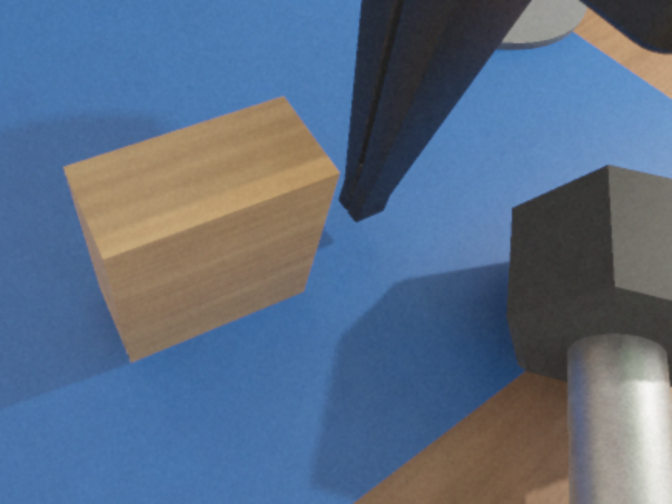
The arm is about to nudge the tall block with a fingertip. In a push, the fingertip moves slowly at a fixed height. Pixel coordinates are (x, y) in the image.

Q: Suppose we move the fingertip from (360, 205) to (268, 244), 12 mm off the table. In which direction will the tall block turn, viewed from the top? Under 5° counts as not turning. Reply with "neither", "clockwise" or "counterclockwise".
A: neither
